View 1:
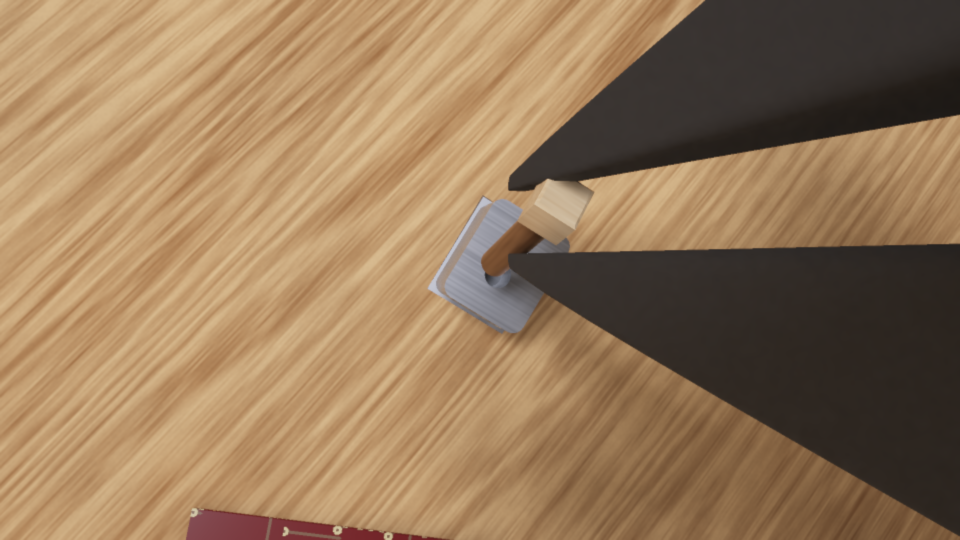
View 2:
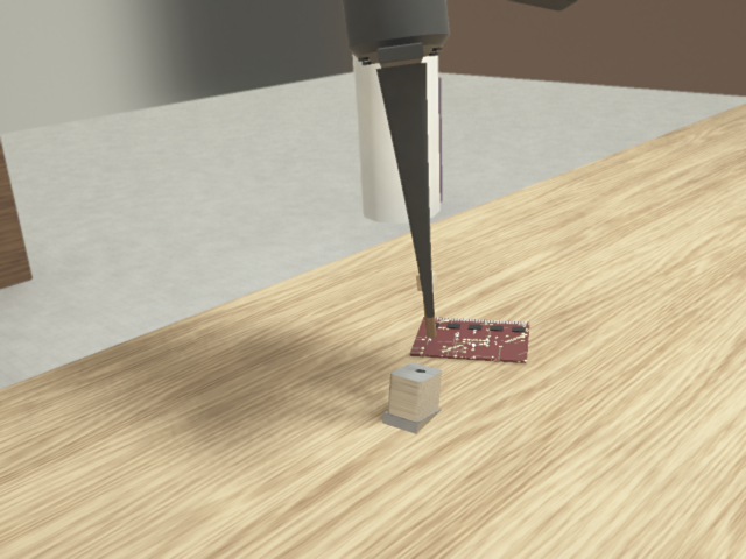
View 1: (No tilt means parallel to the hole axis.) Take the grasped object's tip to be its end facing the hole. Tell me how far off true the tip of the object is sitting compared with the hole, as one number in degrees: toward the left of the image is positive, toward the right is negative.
9°
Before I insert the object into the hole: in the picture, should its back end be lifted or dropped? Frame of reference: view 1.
Dropped
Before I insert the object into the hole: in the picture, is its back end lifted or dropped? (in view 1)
Lifted
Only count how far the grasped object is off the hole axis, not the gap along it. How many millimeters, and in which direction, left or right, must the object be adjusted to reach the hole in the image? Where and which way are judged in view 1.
3.9 mm, right
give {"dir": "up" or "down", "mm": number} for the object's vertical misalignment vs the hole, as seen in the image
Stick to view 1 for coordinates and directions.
{"dir": "up", "mm": 2.6}
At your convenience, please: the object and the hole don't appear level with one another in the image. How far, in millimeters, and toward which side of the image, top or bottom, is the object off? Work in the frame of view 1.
Toward the top, 2.6 mm
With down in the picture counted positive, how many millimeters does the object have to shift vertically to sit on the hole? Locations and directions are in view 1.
2.6 mm
